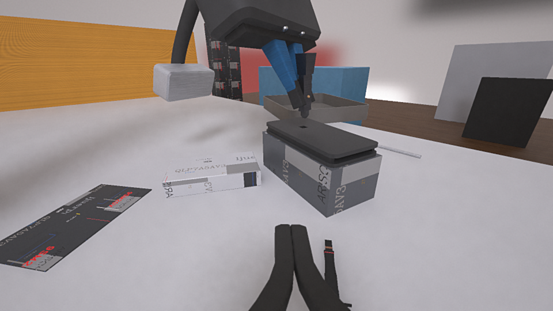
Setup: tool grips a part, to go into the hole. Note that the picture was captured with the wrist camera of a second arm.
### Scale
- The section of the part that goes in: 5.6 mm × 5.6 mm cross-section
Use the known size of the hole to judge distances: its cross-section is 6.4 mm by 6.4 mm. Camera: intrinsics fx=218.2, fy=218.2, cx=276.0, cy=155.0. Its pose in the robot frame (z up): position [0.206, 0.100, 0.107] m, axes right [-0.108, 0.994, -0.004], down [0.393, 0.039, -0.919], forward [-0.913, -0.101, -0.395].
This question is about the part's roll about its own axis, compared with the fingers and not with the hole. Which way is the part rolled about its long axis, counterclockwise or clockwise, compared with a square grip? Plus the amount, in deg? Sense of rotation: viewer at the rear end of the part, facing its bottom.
Unclear from this view: somewhere between 35° clockwise and 43° counterclockwise. I'd look again from closer, or from another side.

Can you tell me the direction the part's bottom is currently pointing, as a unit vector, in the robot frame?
[-0.06, 0.03, -1.00]

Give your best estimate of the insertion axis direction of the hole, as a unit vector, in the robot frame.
[0.00, 0.00, -1.00]

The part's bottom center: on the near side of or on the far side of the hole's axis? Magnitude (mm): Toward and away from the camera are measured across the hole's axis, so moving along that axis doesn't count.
Hard to tell from this view: somewhere between 6 mm to the near side and 9 mm to the far side. I'd look again from closer, or from another side.

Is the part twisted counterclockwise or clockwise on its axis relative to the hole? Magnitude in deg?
Hard to tell from this view: probably between 41° clockwise and 36° counterclockwise. A closer look or another angle would help.

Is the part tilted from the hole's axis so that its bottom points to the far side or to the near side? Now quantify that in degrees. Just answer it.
Far side, 3°

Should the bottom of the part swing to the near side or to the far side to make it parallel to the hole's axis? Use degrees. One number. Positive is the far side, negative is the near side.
-3

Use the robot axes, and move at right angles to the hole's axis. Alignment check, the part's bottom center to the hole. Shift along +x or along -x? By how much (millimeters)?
Unclear from this view: somewhere between 13 mm -x and 2 mm +x. A closer look or another angle would help.

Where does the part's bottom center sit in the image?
[304, 117]

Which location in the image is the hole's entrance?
[303, 126]

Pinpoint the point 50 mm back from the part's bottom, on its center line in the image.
[305, 59]

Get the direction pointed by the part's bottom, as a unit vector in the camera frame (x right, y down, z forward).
[0.04, 0.90, 0.44]

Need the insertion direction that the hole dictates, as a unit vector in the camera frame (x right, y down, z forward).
[0.00, 0.92, 0.39]

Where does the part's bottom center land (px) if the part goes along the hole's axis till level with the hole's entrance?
[304, 127]

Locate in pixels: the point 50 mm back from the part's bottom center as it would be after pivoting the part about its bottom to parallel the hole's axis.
[307, 59]

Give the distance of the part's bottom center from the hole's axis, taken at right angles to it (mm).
1 mm
